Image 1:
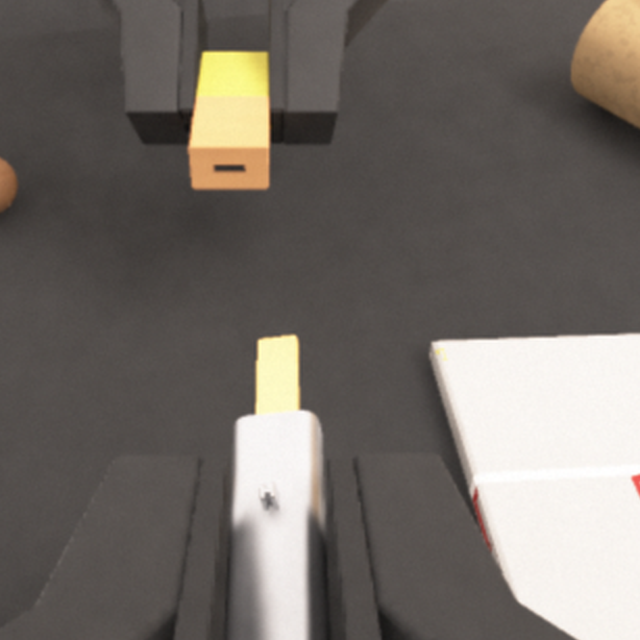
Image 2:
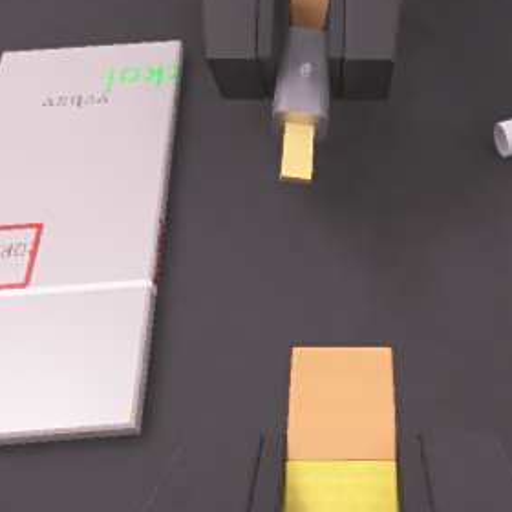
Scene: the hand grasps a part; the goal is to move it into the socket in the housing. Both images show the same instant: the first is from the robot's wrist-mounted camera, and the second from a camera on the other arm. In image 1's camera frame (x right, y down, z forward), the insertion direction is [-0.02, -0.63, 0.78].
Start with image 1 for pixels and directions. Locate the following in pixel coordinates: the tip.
(278, 340)
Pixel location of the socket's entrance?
(229, 168)
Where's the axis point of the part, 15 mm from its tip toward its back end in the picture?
(277, 470)
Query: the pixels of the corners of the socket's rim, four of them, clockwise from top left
(213, 164), (245, 164), (245, 172), (213, 172)
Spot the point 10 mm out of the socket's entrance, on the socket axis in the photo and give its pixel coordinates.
(225, 219)
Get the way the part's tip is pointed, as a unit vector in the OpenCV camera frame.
[-0.02, -0.63, 0.78]
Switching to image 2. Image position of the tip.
(295, 179)
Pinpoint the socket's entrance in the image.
(342, 364)
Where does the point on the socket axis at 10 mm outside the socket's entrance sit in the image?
(342, 288)
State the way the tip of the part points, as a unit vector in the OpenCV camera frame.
[0.00, 0.73, -0.69]
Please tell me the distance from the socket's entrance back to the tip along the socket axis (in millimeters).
28.3
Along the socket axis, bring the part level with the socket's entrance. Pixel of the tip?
(282, 367)
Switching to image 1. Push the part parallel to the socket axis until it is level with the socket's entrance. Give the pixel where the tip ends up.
(278, 172)
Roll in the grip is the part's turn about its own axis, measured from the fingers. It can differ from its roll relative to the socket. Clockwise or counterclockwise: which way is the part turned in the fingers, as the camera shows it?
counterclockwise
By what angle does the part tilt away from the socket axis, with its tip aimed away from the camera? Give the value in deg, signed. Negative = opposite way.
0
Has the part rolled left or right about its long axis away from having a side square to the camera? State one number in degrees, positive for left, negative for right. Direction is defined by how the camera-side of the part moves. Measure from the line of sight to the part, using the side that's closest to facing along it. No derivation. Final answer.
10
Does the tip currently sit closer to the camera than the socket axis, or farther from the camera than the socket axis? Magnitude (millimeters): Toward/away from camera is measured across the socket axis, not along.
0.4 mm farther
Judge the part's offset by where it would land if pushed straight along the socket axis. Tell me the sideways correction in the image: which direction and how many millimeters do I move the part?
Left, 6.7 mm
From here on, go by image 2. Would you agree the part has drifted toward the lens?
No
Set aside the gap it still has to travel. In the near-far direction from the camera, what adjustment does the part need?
Move it nearer the camera.
